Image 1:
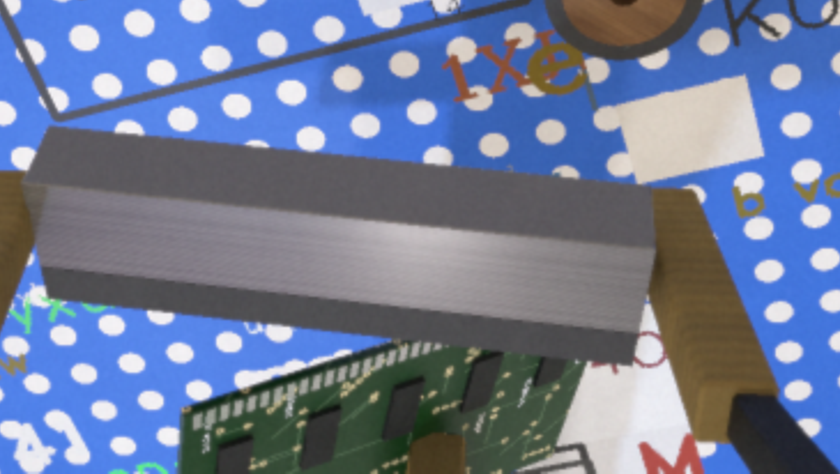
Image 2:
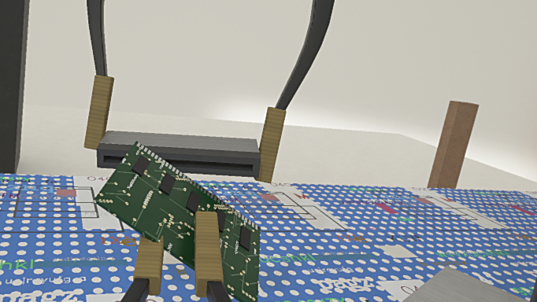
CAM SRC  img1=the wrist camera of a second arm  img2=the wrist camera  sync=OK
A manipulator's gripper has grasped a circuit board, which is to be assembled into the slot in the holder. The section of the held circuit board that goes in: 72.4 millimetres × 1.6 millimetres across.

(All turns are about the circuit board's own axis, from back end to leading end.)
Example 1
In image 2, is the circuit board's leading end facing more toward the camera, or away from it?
Away
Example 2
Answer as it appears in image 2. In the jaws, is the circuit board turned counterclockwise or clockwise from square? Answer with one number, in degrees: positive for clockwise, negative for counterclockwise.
32.0
